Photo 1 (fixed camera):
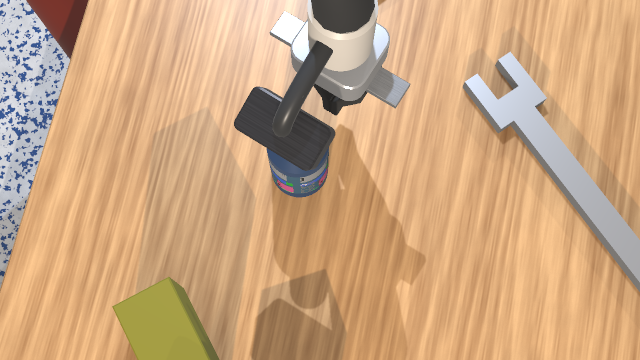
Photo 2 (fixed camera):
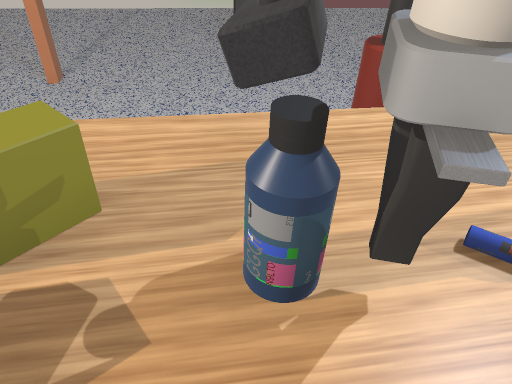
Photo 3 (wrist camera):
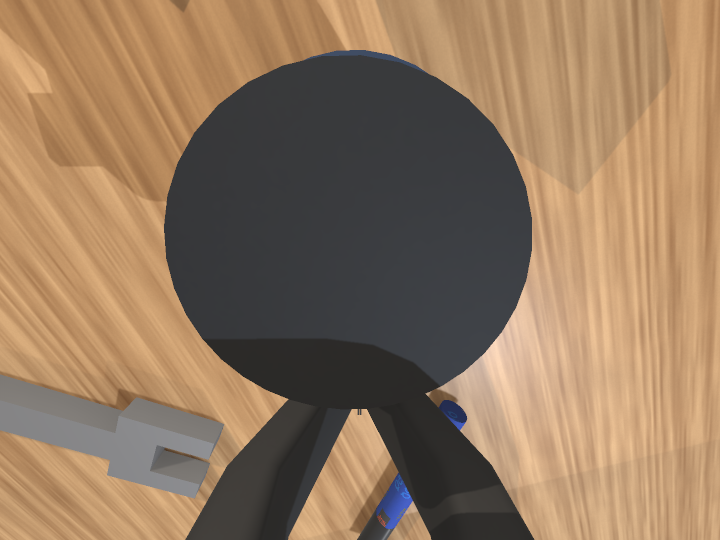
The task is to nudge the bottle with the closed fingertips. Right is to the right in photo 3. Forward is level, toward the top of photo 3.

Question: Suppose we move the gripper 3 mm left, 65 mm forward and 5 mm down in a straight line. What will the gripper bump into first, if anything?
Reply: The bottle
